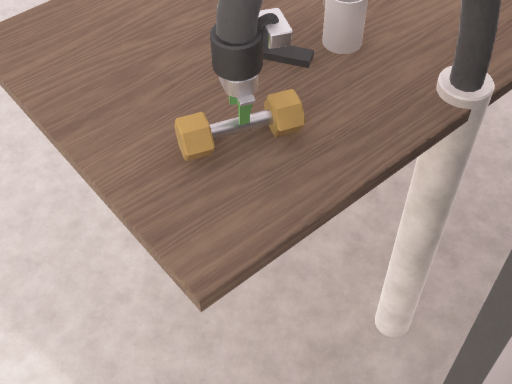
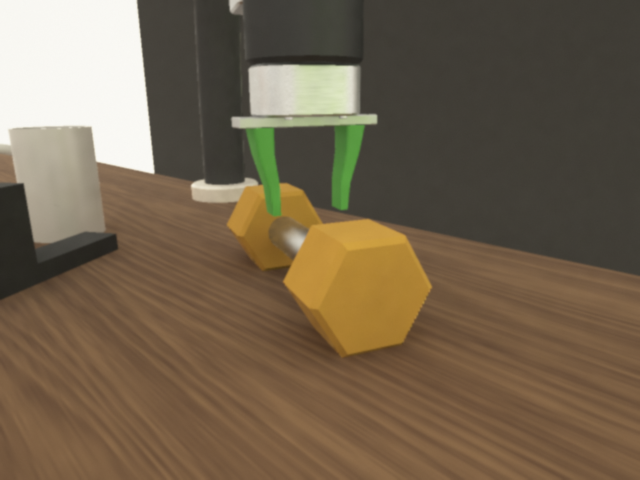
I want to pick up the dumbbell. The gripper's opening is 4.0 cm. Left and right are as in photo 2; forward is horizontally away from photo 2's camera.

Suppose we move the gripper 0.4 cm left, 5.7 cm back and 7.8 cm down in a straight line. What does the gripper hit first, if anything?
The dumbbell
